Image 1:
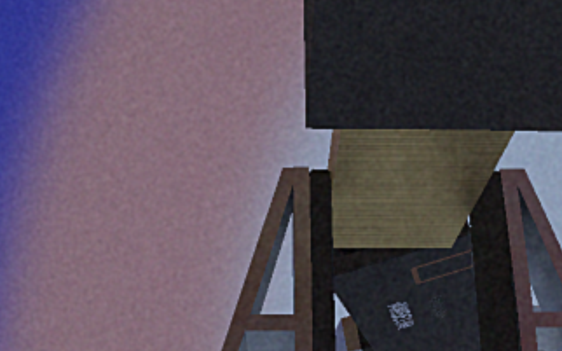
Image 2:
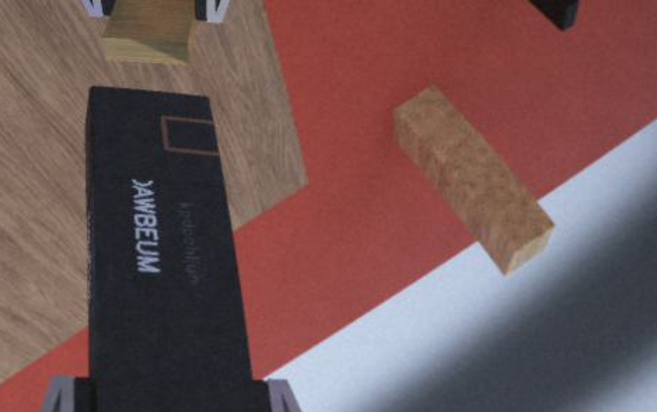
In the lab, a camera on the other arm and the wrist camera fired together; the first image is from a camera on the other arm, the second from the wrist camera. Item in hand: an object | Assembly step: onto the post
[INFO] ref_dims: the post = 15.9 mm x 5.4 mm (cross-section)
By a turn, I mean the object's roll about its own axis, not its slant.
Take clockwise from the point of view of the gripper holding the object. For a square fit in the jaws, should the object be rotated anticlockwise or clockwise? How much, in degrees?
4° anticlockwise

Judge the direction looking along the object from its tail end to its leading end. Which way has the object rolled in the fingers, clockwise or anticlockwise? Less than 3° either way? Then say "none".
Clockwise

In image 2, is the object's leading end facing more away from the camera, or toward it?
Away

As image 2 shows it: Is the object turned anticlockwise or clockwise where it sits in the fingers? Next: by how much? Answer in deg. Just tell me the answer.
4° clockwise
